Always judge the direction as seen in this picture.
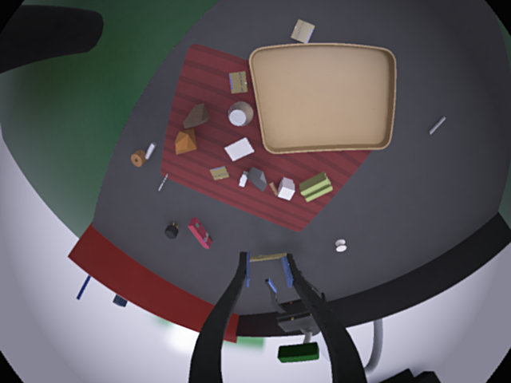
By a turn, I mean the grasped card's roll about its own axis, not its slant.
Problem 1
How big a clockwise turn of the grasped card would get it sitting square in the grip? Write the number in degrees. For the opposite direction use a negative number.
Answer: 9

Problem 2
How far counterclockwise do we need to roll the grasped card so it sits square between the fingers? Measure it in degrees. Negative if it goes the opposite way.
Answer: -9

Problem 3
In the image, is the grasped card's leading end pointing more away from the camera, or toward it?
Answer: Away
